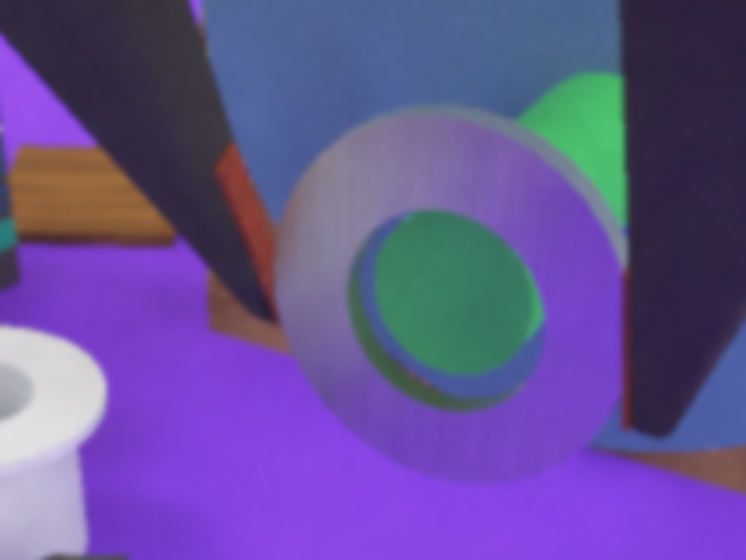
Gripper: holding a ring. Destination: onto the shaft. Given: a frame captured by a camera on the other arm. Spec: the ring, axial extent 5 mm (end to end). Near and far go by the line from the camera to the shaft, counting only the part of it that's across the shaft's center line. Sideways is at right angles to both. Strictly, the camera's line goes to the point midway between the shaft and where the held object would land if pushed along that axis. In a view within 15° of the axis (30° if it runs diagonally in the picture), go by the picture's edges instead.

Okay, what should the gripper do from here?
It's lined up and straight, so slide it straight on.
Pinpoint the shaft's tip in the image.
(451, 296)
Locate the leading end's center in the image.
(456, 301)
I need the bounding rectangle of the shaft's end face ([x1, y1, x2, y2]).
[374, 211, 532, 374]
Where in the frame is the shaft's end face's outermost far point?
(402, 346)
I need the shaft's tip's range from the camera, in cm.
19.8 cm
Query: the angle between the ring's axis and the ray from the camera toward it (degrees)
34 deg
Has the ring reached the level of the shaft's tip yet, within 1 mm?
yes
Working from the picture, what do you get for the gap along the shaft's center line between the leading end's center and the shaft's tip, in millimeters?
0 mm
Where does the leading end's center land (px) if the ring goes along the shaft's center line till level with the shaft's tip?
(456, 301)
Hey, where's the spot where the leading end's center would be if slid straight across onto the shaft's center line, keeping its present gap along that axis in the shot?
(450, 296)
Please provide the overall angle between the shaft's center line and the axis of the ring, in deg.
0 deg
